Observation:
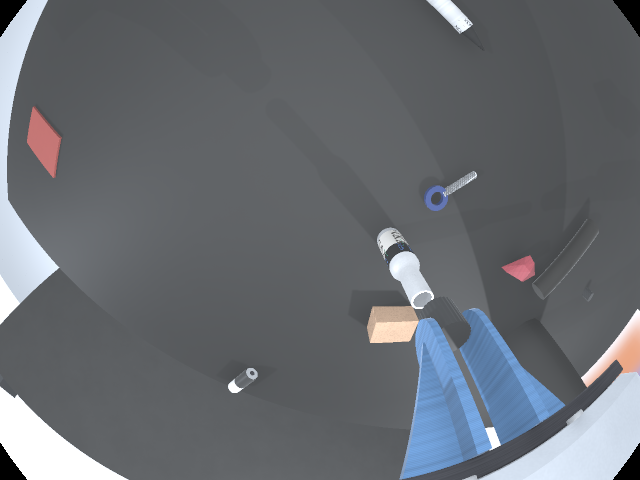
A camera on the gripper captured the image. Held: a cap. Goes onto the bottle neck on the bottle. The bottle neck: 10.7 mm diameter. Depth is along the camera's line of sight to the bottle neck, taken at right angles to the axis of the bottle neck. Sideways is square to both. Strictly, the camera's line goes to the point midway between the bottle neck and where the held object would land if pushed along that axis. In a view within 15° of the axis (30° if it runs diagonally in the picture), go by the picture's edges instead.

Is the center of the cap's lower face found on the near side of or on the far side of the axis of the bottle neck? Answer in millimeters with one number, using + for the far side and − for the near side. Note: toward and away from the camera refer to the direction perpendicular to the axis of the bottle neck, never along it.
0.0
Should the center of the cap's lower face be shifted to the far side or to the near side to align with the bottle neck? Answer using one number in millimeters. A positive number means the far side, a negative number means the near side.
0.0
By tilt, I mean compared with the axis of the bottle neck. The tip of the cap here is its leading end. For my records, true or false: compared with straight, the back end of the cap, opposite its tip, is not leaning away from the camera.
True
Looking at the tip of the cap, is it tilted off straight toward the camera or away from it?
Away
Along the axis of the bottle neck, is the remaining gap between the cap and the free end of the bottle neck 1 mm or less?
no
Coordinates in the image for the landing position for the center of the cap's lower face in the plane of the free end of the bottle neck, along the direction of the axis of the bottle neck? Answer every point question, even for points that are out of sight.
x=428, y=296
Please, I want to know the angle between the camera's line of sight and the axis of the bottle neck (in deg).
47
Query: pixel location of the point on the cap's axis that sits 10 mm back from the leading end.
x=446, y=329
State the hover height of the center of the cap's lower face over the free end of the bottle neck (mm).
10.3
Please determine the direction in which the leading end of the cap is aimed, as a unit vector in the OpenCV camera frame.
[0.05, -0.34, 0.94]
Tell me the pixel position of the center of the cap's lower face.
x=437, y=313
